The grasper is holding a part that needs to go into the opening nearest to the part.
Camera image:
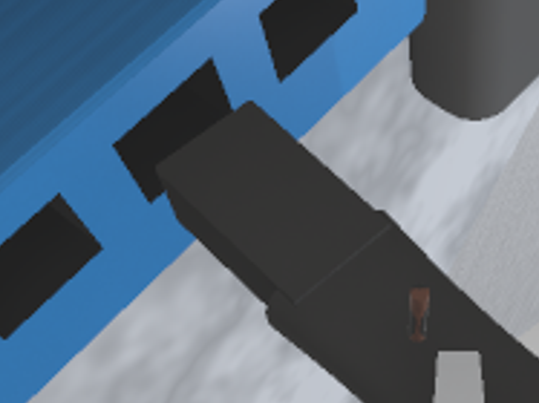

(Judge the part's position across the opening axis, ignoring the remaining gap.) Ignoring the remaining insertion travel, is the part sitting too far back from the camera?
No.

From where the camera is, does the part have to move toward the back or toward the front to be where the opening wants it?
back

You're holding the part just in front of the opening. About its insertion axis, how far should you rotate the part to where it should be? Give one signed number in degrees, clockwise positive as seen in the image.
-4°

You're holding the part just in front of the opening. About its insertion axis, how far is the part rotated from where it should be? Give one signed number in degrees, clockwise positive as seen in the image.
+4°

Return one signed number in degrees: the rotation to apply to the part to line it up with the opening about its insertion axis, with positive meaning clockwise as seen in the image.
-4

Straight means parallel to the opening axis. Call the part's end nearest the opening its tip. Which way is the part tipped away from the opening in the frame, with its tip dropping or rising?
rising

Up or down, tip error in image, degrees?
Up 6°

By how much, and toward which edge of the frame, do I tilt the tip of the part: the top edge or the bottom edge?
6° toward the bottom edge
